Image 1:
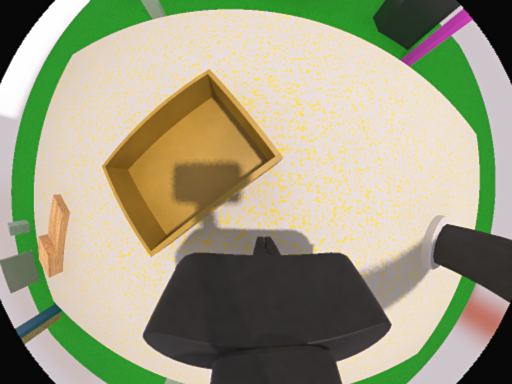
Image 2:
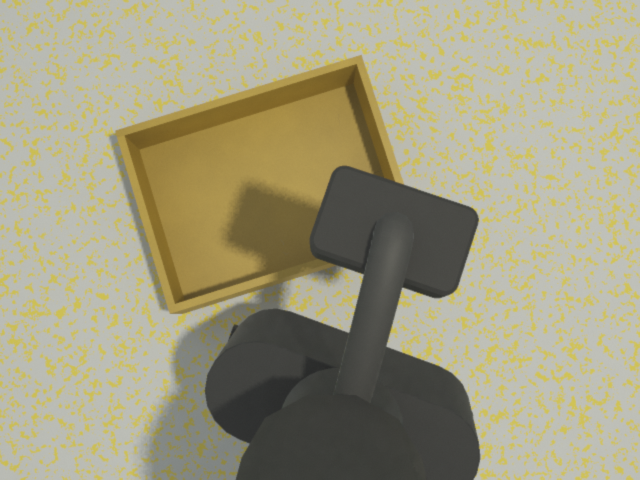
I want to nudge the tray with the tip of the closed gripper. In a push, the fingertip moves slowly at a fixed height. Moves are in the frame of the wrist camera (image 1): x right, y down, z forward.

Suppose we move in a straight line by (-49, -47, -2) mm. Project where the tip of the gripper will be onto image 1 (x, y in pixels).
(208, 186)

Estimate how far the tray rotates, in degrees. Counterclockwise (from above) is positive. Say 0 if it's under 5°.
0

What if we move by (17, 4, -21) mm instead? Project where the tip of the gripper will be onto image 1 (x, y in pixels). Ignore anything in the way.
(286, 250)

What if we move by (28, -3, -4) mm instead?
(295, 236)

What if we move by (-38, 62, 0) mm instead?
(225, 295)

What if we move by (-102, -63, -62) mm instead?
(115, 160)
